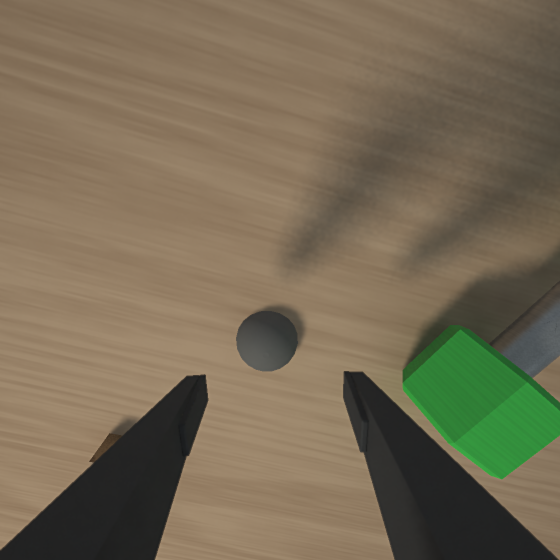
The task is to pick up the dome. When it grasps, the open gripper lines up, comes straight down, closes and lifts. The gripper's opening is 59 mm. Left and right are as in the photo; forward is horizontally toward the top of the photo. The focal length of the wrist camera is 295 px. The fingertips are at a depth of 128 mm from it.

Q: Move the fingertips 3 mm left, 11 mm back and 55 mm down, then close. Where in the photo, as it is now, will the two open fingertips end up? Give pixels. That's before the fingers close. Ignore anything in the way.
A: [224, 346] and [318, 344]

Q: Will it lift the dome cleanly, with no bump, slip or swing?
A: Yes

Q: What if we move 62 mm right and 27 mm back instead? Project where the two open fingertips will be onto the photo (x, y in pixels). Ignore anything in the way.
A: [346, 437] and [475, 434]

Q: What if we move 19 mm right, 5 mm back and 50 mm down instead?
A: [258, 342] and [356, 340]

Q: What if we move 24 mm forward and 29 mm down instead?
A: [217, 310] and [334, 307]

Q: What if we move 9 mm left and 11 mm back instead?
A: [188, 408] and [320, 405]
